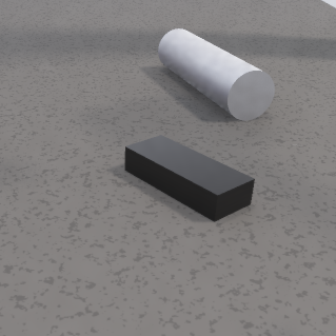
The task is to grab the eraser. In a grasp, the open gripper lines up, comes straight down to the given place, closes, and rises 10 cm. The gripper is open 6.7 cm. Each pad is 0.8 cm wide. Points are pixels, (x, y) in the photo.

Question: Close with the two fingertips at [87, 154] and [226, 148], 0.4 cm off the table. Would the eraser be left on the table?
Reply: Yes
